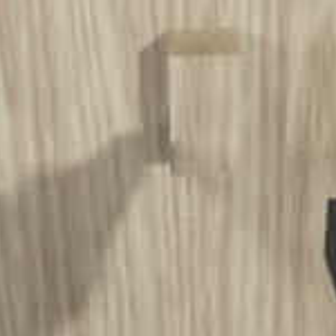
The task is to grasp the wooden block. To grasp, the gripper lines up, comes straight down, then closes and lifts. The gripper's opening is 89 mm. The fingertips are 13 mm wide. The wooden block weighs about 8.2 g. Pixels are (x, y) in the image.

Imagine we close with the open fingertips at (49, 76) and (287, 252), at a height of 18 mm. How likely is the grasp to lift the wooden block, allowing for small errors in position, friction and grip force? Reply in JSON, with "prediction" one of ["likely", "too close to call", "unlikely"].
{"prediction": "unlikely"}
